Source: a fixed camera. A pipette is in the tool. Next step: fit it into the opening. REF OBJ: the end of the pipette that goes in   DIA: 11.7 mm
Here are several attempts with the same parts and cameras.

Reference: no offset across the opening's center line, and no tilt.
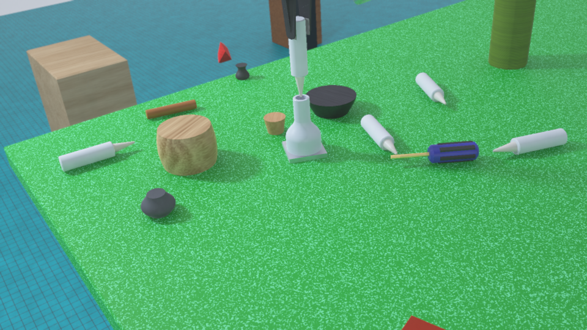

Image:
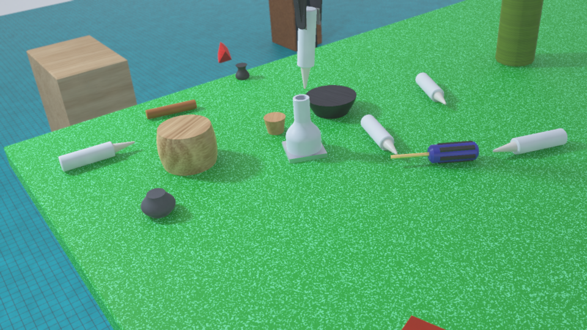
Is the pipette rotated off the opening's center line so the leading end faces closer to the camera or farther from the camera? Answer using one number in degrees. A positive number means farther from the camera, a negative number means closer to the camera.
-2

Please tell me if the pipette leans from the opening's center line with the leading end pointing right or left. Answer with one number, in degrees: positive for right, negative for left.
-5

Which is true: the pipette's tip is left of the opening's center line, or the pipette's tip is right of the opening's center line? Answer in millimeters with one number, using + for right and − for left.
+4.9
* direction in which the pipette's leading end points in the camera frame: [-0.03, 0.88, 0.48]

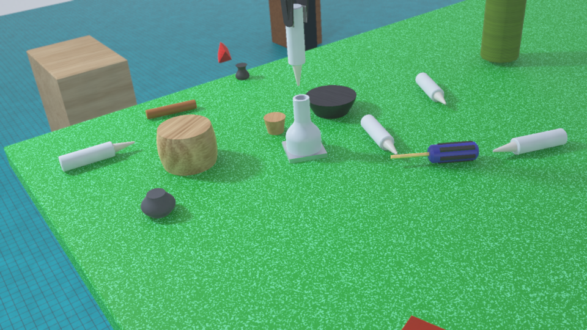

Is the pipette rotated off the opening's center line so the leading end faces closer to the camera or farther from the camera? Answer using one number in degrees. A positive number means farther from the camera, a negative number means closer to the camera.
0

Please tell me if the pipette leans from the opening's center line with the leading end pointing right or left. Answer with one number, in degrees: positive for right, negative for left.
0

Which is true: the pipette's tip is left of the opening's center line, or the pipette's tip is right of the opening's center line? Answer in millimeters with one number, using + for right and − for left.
-2.1
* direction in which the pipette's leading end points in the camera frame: [0.06, 0.86, 0.51]

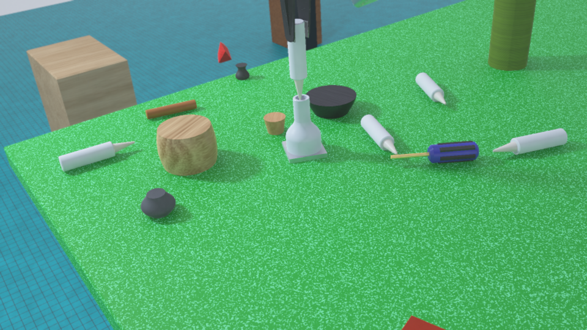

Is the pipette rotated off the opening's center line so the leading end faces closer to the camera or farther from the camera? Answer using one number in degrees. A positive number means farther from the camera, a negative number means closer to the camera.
0

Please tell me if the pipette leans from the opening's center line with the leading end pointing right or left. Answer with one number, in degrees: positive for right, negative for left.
0

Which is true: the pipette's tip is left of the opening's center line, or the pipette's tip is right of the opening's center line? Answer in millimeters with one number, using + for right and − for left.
-1.2
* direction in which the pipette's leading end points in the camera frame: [0.06, 0.86, 0.51]

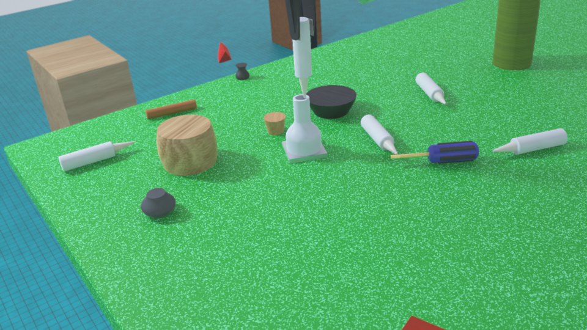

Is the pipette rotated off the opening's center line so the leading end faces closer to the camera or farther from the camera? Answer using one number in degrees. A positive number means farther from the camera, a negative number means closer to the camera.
0

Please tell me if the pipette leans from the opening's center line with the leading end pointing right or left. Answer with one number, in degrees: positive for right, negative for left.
0

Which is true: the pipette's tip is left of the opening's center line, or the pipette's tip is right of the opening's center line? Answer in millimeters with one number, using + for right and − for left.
+4.2
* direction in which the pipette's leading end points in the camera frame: [0.06, 0.86, 0.51]

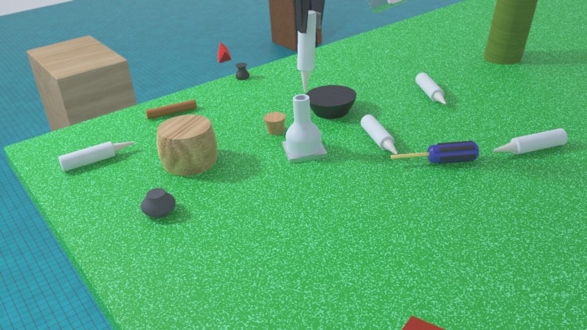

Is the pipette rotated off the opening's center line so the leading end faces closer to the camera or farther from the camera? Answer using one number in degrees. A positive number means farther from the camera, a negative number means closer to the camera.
-4

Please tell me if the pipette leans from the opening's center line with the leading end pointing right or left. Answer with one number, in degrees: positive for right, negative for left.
-5

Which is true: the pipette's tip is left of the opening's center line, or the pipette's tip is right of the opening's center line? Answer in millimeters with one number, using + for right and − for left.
+5.0
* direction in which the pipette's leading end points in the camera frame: [-0.02, 0.89, 0.45]

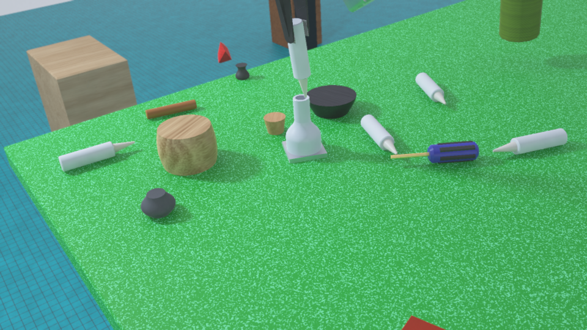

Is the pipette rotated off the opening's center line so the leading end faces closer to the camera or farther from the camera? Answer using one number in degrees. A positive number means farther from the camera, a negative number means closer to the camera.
+5

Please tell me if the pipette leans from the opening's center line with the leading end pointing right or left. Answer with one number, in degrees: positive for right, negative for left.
+5

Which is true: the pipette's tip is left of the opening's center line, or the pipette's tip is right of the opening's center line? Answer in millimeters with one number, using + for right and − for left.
+5.4
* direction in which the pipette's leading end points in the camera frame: [0.15, 0.80, 0.58]

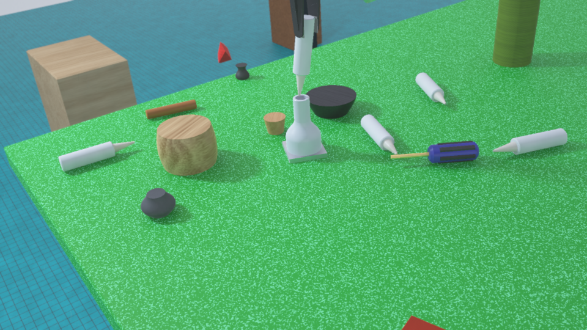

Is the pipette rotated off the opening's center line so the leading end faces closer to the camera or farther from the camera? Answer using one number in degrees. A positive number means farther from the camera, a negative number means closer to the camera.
-3

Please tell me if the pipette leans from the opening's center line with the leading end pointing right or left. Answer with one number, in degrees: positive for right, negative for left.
-8

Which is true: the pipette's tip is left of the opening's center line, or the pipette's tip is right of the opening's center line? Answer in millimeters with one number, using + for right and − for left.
-1.9
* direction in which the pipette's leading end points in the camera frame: [-0.08, 0.88, 0.47]
